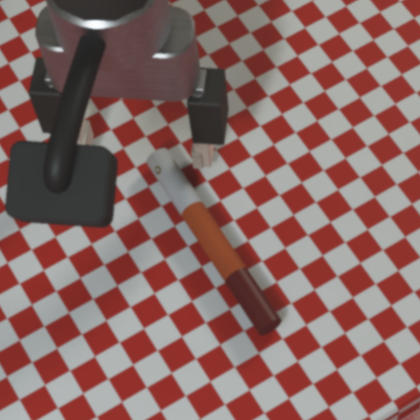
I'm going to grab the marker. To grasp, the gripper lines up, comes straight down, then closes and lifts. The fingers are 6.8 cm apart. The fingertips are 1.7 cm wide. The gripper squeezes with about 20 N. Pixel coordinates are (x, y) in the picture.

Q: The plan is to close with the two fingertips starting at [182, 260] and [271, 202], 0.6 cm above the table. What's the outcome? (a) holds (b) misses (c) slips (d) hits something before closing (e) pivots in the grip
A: a
